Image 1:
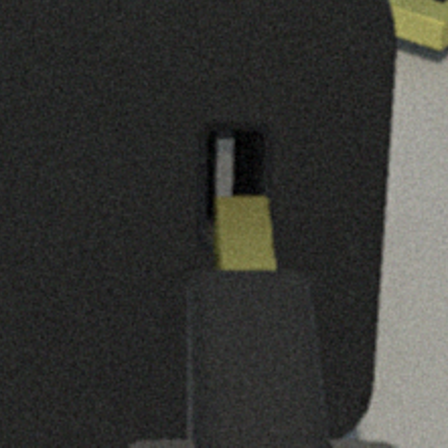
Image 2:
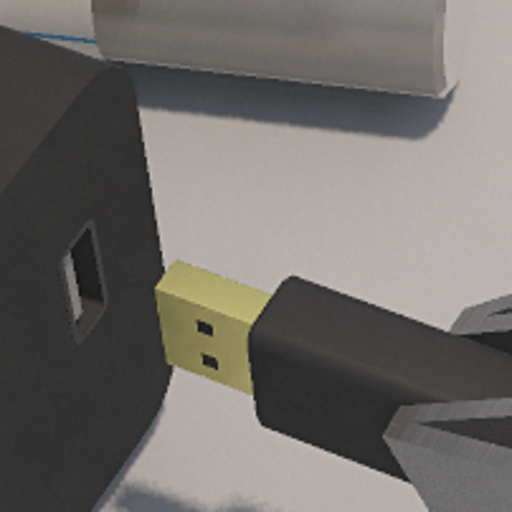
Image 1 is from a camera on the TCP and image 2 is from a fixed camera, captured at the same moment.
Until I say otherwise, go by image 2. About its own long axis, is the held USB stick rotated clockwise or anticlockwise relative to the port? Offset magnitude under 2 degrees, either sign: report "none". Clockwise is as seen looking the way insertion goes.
none

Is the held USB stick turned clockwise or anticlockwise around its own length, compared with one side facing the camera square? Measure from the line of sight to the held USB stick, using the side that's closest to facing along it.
Clockwise

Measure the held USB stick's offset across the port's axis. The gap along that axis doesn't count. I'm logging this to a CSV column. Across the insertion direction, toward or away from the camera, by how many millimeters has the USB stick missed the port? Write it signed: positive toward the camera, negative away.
1

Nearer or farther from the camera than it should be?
nearer

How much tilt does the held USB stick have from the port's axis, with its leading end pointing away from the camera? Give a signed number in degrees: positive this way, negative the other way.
0
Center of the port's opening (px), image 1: (234, 188)
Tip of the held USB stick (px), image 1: (239, 251)
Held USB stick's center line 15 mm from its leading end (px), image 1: (248, 368)
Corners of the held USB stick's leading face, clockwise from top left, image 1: (214, 194), (268, 194), (264, 307), (212, 307)
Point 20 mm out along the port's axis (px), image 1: (245, 331)
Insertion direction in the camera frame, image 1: [0.00, -0.44, 0.90]
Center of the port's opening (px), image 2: (83, 282)
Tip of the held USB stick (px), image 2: (169, 311)
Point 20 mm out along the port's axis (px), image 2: (253, 346)
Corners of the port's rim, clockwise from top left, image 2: (89, 224), (104, 305), (78, 339), (62, 259)
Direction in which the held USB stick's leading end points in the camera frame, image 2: [-0.89, -0.34, 0.32]
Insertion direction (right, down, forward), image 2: [-0.89, -0.34, 0.32]
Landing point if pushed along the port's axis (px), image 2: (82, 278)
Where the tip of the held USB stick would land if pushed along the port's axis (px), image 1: (234, 181)
